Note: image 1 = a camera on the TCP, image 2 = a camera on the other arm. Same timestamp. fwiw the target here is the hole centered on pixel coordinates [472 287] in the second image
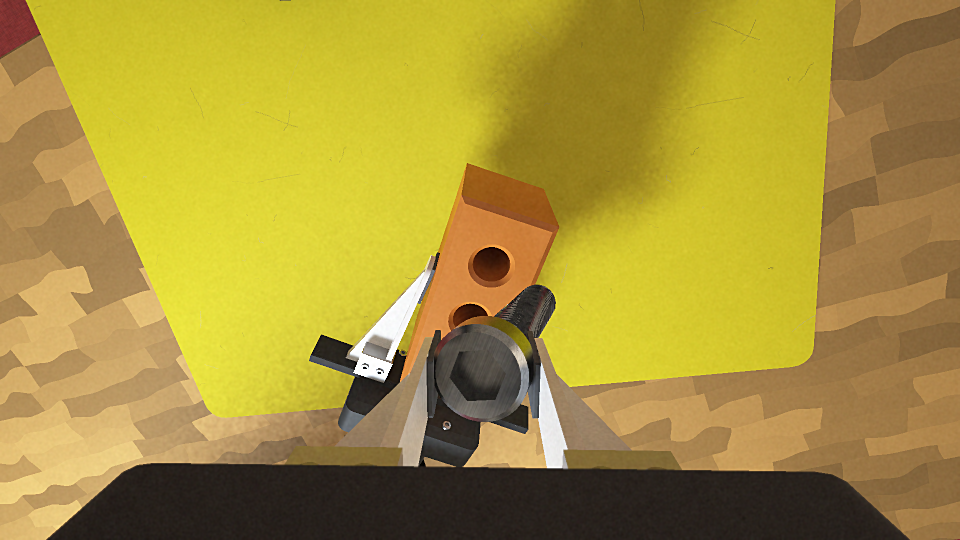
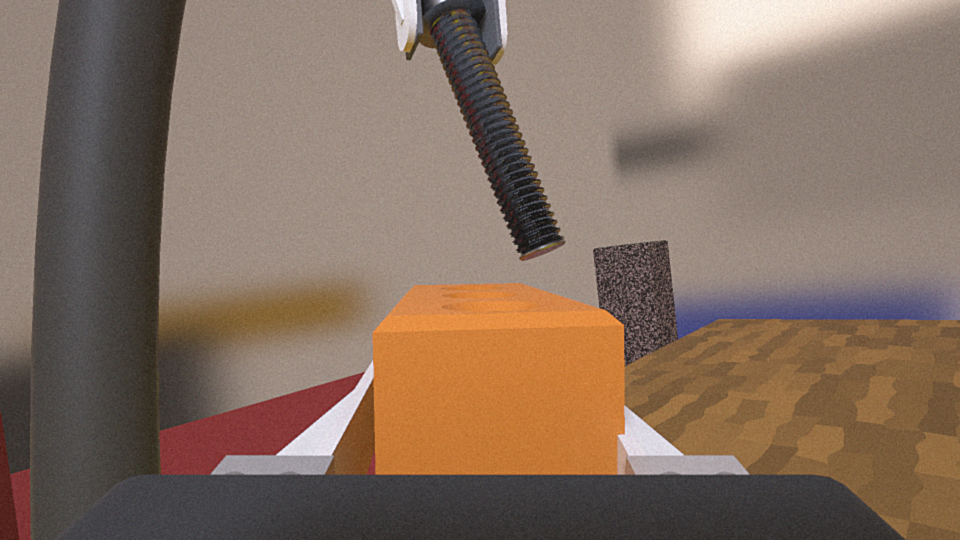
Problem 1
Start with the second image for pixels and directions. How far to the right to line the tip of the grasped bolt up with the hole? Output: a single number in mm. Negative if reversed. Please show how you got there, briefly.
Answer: Tip at (543, 252), hole at (472, 287)
Gap along the axis ≈ 11.0 mm
Pushed straight in, it lands at (543, 287)
Its miss has a component of 71.3 px to the right
Scale that way ≈ 3.17 px/mm
Offset = 71.3 / 3.17 = 22.5 mm
Answer: -22.5
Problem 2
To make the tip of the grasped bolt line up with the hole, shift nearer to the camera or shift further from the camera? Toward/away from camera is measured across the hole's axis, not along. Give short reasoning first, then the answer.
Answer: The second image: tip at (543, 252), hole at (472, 287)
The first image: tip at (537, 302), hole at (491, 266)
Let g be the gap along the axis, d the offset away from the second image's camera, and s the offset to the right in the second image
s ≈ 22.5 mm
In the second image it looks 10.8 mm out along the axis: 1.0 g + 0.06 d = 10.8
In the first image it looks 15.5 mm out along the axis: 0.4 g - 0.81 d + 0.43 s = 15.5
Solving: g = 10.9 mm, d = -1.8 mm
Answer: further
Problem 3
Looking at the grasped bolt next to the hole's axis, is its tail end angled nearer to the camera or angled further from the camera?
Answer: further
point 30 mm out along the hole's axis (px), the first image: (492, 298)
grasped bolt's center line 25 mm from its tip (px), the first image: (527, 315)
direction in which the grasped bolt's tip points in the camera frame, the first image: [0.27, -0.13, 0.95]
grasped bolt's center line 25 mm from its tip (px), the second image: (513, 179)
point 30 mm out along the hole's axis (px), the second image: (470, 193)
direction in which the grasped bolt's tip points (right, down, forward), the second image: [0.36, 0.93, -0.12]
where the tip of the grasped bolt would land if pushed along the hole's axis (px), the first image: (535, 290)
